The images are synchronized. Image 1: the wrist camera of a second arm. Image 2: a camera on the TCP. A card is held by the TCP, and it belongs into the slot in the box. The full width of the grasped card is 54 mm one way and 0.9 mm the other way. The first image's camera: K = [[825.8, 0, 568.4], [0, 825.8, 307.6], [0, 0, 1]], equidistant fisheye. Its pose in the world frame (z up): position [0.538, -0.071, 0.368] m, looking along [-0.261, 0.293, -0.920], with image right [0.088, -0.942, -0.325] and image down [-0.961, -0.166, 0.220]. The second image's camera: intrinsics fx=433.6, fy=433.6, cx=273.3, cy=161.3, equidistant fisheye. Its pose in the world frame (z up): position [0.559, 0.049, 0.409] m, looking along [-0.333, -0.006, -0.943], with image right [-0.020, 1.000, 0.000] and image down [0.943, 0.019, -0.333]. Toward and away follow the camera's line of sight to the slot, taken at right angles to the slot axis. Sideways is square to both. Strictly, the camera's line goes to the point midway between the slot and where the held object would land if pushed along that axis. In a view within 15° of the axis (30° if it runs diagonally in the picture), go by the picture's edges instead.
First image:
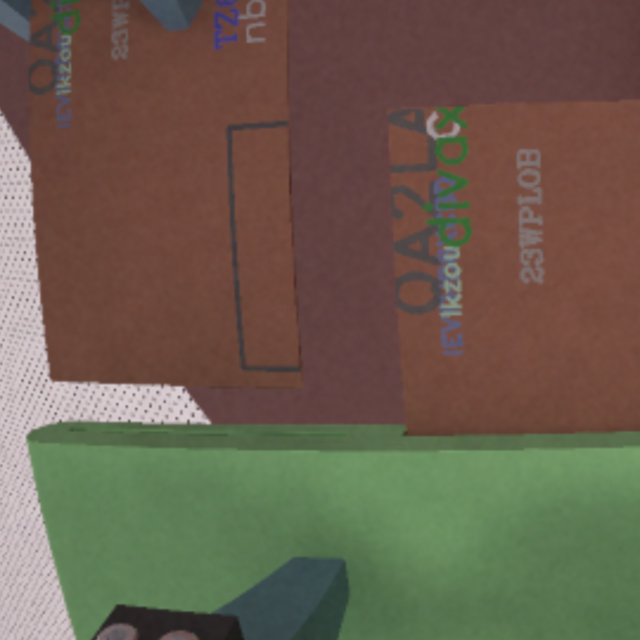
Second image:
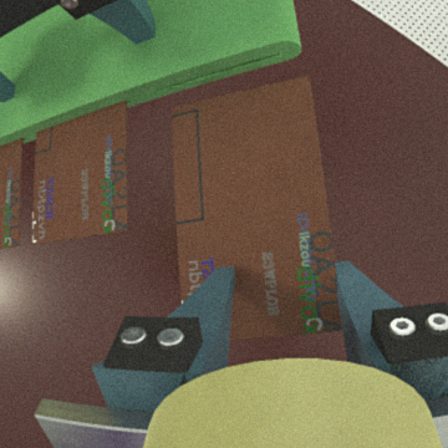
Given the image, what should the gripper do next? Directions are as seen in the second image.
Shift the card 9.7 mm to the left and 2.4 mm toward the viewer. Then slide it straight in.

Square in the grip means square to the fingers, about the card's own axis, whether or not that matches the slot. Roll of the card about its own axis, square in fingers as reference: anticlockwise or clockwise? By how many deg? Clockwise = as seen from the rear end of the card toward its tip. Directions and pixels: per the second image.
Anticlockwise, 15.7 degrees
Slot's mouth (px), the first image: (196, 432)
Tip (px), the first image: (166, 385)
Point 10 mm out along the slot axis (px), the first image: (189, 376)
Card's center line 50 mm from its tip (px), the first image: (147, 103)
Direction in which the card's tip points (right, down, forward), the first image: [0.01, 0.98, 0.18]
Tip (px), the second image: (237, 92)
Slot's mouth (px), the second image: (209, 75)
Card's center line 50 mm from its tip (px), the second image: (248, 229)
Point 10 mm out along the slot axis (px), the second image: (210, 99)
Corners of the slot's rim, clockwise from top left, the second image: (148, 93), (276, 54), (277, 56), (150, 94)
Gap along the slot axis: 6.8 mm
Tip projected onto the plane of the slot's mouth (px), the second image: (235, 76)
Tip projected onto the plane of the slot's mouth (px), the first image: (172, 421)

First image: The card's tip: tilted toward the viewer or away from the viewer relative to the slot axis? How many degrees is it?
Away, 0.4 degrees

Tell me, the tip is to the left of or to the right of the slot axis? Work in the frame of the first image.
Left

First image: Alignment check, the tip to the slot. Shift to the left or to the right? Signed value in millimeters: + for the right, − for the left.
4.2
